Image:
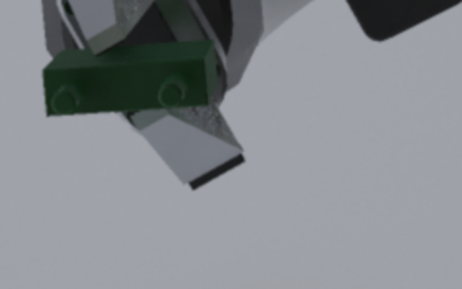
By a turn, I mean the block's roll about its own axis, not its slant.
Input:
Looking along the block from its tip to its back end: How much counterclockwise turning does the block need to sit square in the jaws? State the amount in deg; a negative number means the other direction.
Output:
25

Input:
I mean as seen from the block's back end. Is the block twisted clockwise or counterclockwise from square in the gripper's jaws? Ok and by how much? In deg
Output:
counterclockwise, 25 degrees

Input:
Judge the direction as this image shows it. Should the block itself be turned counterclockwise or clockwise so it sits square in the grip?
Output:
counterclockwise

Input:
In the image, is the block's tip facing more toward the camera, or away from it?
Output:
toward

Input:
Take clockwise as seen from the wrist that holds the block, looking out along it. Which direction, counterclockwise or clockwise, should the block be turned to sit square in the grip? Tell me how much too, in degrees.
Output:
clockwise, 25 degrees
